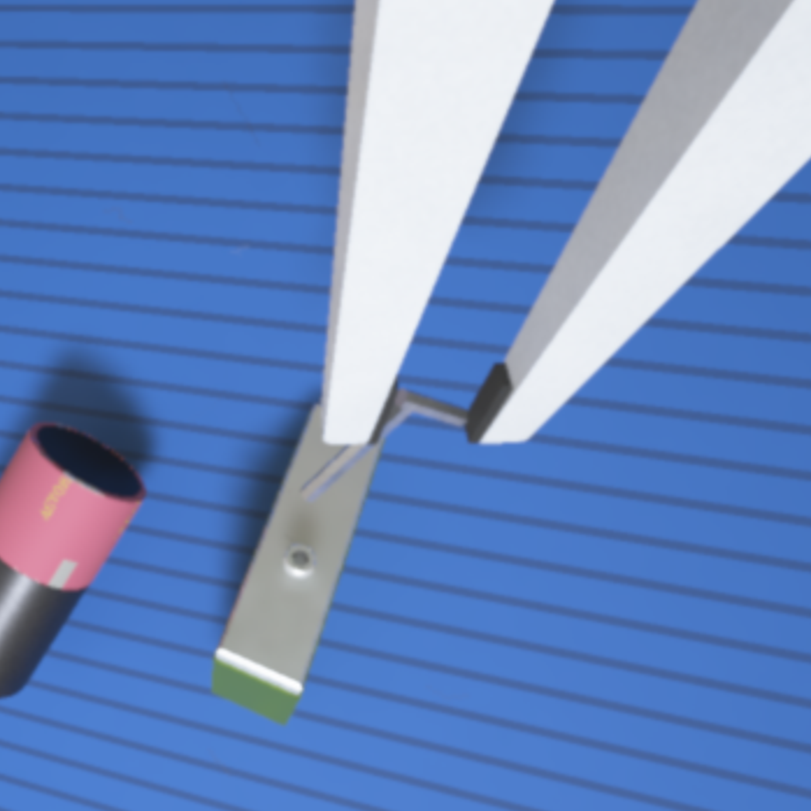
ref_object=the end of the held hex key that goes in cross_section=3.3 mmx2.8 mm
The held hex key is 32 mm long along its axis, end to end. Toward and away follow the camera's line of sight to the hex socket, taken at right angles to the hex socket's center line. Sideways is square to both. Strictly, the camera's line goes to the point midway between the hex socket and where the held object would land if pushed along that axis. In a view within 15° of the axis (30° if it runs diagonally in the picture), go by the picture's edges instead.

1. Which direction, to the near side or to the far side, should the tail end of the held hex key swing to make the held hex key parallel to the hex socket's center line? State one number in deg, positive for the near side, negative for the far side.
19
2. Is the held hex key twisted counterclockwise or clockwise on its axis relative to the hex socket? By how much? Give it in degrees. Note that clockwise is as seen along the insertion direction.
Unclear from this view: probably between 18° counterclockwise and 55° counterclockwise. A closer look or another angle would help.
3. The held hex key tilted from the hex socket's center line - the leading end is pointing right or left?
Left
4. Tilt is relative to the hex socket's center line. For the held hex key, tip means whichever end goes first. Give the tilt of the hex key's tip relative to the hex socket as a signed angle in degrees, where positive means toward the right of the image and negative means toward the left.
-22°
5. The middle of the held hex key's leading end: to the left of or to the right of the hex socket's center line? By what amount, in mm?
2 mm left
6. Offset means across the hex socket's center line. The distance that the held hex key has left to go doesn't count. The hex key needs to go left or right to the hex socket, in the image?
Right
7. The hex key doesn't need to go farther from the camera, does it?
No, it doesn't.
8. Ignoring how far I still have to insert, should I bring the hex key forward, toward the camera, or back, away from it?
I should bring it forward.
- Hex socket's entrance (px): (300, 558)
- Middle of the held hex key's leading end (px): (307, 495)
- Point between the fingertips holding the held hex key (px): (419, 432)
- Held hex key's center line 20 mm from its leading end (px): (371, 435)
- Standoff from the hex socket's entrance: 27 mm
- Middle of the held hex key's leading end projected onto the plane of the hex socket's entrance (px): (292, 546)
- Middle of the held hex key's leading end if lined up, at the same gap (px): (315, 507)
